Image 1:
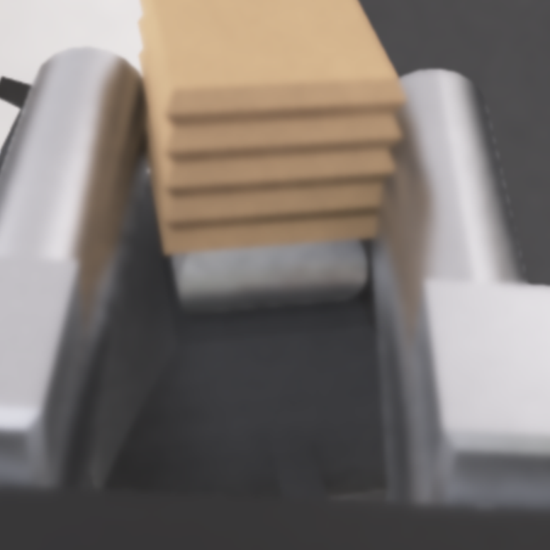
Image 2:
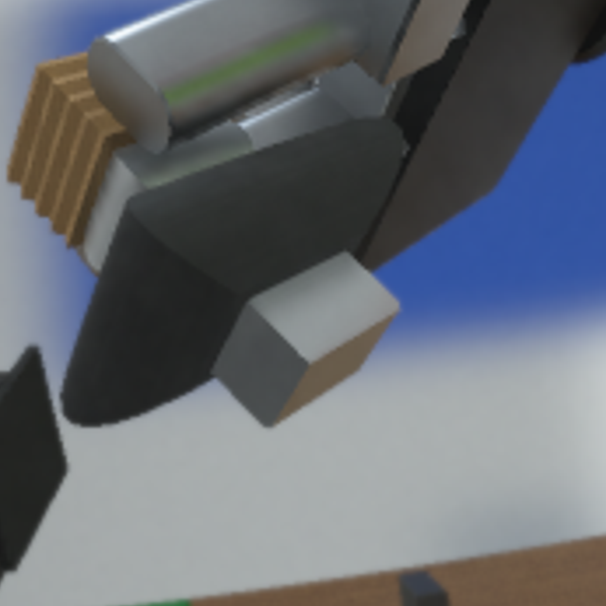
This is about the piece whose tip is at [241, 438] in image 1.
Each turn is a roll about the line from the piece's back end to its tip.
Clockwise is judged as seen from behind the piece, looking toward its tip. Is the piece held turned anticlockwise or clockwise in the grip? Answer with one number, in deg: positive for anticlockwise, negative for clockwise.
12.3
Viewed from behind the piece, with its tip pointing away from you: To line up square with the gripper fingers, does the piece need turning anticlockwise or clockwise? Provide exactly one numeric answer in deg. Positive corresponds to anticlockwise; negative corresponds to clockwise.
-12.3
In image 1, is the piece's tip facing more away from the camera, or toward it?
Away
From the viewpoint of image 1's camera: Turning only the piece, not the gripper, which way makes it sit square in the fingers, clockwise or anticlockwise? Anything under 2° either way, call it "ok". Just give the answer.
Clockwise
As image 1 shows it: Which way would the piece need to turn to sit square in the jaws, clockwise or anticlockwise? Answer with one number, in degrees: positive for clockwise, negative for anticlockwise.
12.3
